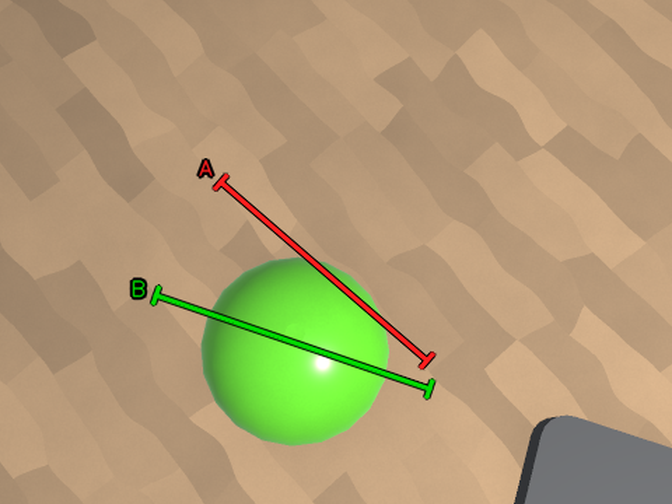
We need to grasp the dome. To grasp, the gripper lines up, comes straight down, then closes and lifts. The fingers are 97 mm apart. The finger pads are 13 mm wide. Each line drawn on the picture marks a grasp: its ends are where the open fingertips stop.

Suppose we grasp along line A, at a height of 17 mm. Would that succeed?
No
